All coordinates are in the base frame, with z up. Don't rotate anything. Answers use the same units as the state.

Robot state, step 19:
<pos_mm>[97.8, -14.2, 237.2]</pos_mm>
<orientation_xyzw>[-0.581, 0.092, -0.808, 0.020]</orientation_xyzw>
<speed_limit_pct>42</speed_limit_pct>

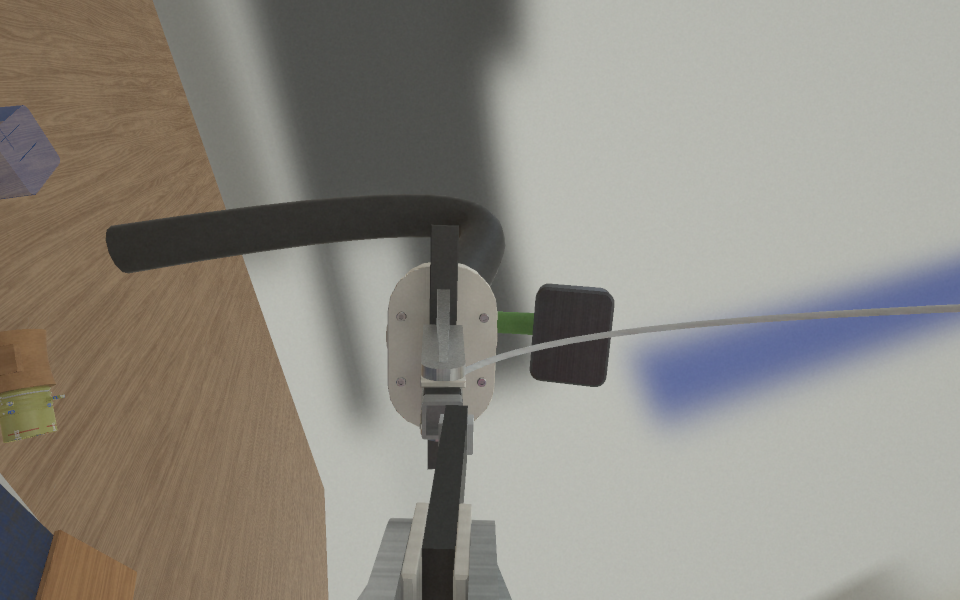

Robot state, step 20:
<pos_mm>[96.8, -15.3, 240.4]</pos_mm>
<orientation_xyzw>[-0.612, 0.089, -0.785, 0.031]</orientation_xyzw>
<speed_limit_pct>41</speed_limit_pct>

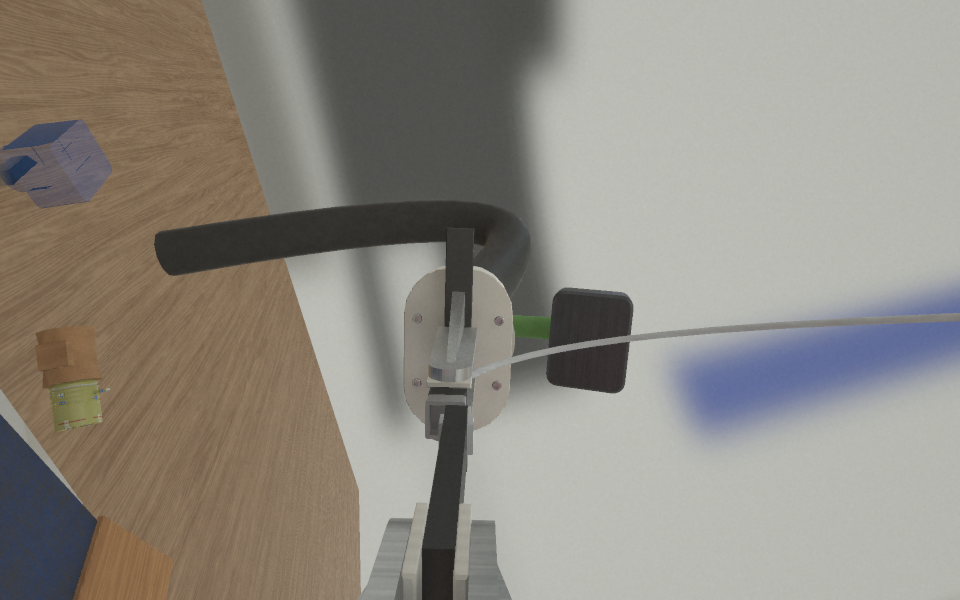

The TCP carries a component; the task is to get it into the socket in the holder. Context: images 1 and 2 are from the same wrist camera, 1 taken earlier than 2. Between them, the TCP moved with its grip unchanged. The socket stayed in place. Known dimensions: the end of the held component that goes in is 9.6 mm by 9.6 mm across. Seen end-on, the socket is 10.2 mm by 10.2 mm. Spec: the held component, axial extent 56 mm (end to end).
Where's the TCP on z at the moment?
240.4

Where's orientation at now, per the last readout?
[-0.612, 0.089, -0.785, 0.031]
